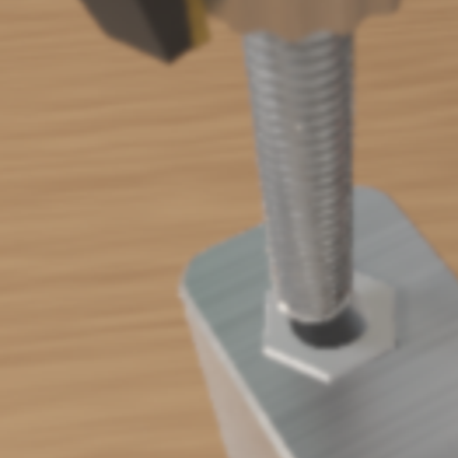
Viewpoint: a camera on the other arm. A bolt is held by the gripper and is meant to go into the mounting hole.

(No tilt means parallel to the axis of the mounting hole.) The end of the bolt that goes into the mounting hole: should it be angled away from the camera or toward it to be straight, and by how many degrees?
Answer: Toward the camera, 9°
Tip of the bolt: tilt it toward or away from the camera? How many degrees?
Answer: Toward, 9°
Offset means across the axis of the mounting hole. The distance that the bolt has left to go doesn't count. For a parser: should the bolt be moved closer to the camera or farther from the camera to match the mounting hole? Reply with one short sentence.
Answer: It should be moved farther from the camera.
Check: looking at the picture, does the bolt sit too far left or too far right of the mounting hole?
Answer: Too far left
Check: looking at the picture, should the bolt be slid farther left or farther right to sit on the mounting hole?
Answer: Farther right
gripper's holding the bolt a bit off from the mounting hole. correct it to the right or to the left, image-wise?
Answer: to the right
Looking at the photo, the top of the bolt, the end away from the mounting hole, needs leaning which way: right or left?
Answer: left
